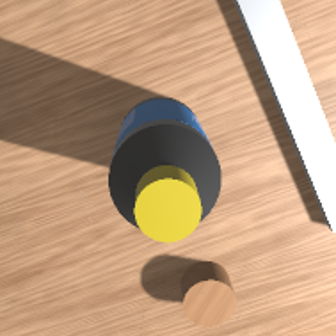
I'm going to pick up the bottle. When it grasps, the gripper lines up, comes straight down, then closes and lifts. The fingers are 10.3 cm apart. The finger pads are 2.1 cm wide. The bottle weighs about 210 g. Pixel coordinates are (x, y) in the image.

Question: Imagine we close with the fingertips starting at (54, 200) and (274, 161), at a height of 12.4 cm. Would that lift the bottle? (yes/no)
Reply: yes
